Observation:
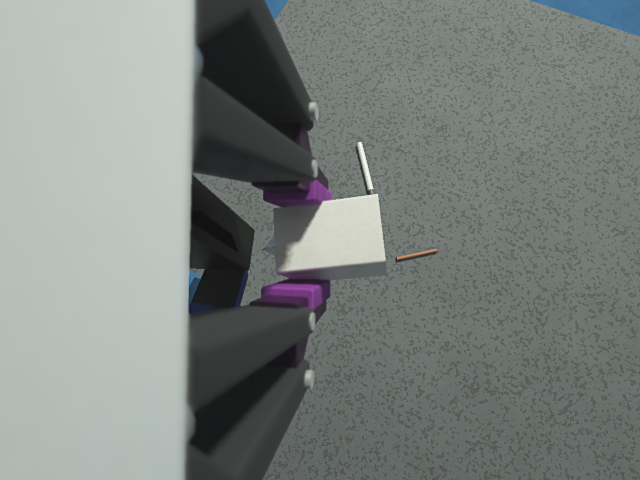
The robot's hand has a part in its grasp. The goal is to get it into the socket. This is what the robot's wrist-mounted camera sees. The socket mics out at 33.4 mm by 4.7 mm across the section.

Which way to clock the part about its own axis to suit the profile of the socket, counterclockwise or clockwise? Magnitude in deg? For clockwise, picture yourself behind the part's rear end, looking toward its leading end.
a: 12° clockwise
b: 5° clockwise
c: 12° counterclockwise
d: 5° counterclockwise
b
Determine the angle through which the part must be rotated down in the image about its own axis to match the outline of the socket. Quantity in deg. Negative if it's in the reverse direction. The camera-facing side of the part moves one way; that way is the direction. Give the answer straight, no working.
-5
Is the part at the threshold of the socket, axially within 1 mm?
No
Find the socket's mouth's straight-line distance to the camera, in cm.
10.8 cm
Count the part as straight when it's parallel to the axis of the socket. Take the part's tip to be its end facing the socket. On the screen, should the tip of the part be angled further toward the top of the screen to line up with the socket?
Yes
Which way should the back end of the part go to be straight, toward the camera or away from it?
Toward the camera, by 2°.
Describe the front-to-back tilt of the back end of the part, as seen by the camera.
Leaning away from the camera
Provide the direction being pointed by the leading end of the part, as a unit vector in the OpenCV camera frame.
[-0.98, 0.11, 0.18]
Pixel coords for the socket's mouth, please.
[215, 230]
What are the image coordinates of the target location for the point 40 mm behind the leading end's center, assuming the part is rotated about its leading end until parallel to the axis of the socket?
[382, 253]
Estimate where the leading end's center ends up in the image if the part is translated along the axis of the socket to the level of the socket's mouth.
[248, 250]
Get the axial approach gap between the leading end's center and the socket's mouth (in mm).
9 mm
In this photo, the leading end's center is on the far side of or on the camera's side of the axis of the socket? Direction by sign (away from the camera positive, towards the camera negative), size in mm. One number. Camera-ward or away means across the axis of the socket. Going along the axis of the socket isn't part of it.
+24
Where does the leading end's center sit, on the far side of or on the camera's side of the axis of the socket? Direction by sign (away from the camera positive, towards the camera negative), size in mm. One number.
+24
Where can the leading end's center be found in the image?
[271, 251]
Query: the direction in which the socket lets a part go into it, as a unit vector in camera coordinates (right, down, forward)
[-0.98, -0.01, 0.21]
